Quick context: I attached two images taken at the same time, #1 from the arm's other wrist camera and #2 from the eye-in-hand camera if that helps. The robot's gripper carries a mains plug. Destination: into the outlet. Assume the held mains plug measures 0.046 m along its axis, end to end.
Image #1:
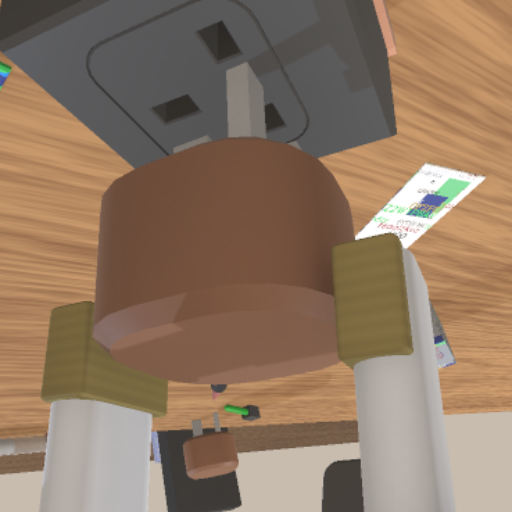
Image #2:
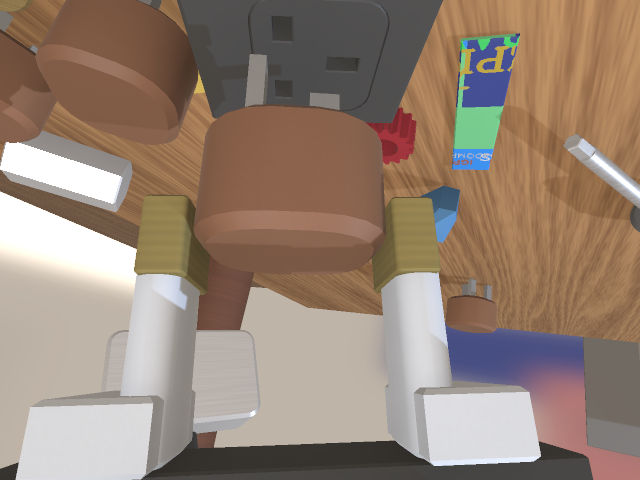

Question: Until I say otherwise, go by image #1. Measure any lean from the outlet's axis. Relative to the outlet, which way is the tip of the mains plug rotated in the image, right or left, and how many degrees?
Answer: Left, 2 degrees

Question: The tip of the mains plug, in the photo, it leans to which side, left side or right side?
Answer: left

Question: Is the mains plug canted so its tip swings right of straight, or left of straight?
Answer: Left

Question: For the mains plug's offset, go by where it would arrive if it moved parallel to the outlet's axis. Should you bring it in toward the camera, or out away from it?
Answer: Out away from it

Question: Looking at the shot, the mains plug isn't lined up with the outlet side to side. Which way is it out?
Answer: Right

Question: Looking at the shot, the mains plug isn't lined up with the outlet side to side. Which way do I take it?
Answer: Left

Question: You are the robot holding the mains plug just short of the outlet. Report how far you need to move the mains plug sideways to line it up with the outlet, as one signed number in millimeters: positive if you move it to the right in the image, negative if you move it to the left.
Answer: -5 mm
